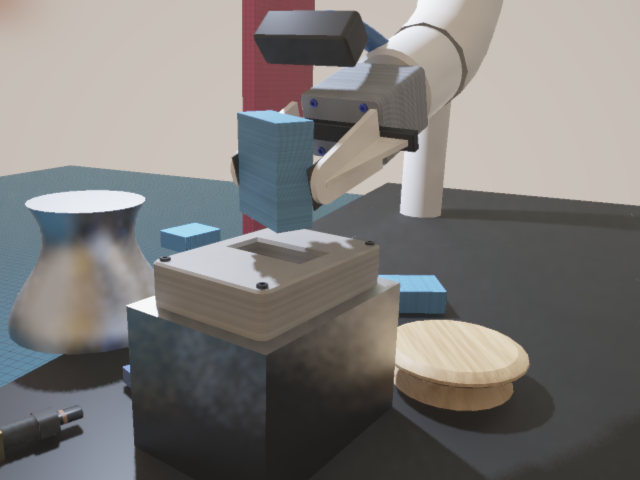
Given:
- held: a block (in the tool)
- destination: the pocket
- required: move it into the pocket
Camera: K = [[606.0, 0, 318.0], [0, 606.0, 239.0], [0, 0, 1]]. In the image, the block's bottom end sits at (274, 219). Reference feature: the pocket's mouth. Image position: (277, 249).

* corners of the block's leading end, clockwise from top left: (239, 211), (272, 206), (312, 228), (276, 233)
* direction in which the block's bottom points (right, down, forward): [-0.02, 0.95, 0.32]
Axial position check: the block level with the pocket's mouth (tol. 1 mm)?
no
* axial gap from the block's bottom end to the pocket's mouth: 19 mm
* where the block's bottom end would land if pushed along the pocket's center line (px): (274, 253)
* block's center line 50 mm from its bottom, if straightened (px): (275, 122)
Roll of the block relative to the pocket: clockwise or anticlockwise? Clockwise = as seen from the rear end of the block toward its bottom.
clockwise
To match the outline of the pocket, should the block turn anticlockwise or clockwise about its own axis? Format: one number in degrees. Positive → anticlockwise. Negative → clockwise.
24
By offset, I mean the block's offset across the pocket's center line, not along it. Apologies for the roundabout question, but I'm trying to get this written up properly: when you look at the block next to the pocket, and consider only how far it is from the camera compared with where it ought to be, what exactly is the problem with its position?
It's too close to the camera
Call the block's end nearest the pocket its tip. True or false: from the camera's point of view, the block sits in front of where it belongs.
True
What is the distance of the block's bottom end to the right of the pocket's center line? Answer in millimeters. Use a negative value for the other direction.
-2
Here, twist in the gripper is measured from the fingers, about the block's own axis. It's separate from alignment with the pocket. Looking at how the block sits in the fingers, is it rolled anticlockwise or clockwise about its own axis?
clockwise
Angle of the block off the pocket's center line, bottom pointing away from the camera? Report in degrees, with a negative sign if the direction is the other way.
4
